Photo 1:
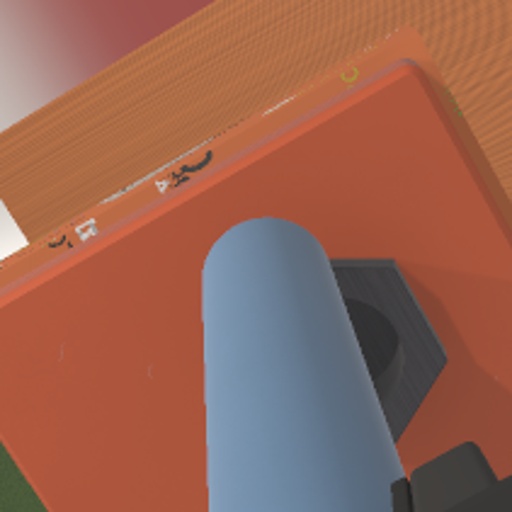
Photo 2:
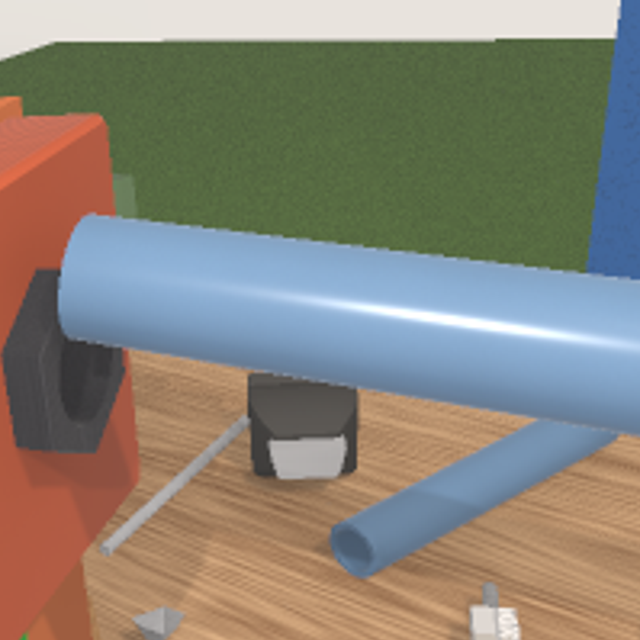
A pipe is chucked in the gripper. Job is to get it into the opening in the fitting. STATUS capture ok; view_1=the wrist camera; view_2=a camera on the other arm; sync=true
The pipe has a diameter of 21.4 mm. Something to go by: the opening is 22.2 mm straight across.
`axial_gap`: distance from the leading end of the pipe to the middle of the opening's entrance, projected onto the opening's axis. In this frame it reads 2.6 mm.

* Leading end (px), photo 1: (267, 280)
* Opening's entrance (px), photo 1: (338, 360)
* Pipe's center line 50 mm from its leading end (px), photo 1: (288, 395)
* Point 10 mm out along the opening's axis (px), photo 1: (337, 378)
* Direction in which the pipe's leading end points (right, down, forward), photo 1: [-0.11, -0.31, 0.94]
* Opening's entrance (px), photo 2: (86, 365)
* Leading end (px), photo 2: (82, 277)
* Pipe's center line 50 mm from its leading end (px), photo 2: (388, 322)
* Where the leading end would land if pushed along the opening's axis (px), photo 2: (68, 276)
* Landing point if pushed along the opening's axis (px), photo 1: (268, 276)

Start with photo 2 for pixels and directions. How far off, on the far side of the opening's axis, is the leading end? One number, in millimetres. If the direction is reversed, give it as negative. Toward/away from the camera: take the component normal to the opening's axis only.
-10.6

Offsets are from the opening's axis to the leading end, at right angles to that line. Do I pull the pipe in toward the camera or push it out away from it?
Push it out away from the camera, 10.6 mm.

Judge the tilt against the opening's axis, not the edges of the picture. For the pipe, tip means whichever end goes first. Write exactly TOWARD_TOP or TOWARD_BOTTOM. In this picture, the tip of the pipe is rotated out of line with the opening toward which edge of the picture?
TOWARD_TOP

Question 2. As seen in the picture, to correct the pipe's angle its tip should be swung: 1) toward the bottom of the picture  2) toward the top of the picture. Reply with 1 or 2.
1

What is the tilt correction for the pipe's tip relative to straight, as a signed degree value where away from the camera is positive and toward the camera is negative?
+6°

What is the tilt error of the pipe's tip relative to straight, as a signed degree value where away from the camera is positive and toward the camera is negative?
-6°

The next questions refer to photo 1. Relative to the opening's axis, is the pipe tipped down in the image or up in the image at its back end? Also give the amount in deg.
Down, 5°

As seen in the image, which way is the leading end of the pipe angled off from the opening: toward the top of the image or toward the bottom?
top
